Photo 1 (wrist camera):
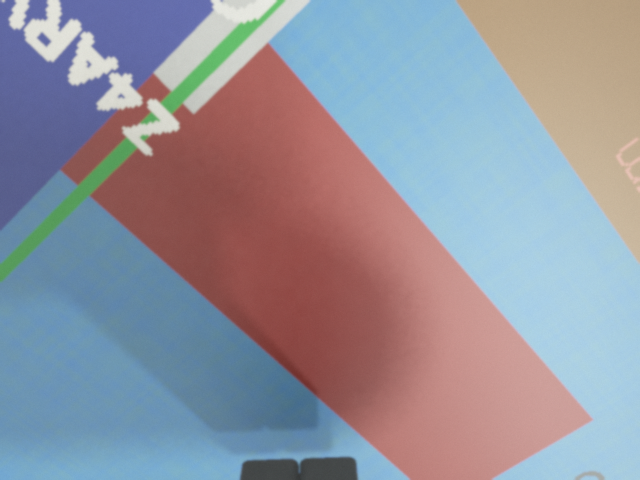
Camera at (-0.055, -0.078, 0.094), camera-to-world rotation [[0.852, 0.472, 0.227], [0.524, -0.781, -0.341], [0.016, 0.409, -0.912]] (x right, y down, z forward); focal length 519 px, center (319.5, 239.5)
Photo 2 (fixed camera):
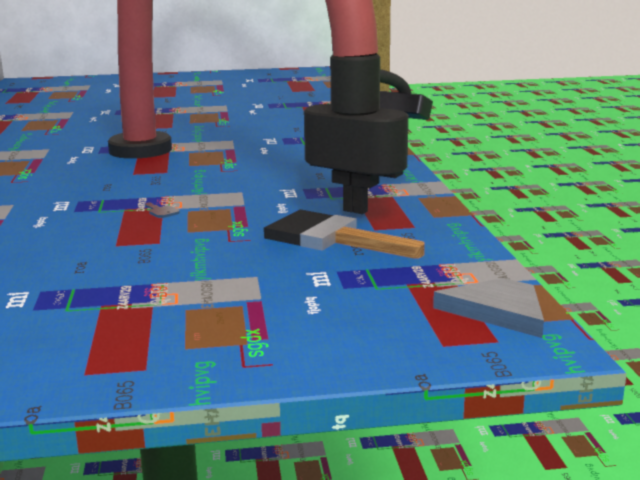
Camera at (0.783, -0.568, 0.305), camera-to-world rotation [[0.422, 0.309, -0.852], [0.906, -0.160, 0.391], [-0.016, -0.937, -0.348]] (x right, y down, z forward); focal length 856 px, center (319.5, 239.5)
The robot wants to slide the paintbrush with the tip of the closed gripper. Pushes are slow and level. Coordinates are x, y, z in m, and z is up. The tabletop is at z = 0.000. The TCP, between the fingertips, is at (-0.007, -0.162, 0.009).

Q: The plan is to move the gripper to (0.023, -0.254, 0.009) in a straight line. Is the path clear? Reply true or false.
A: false
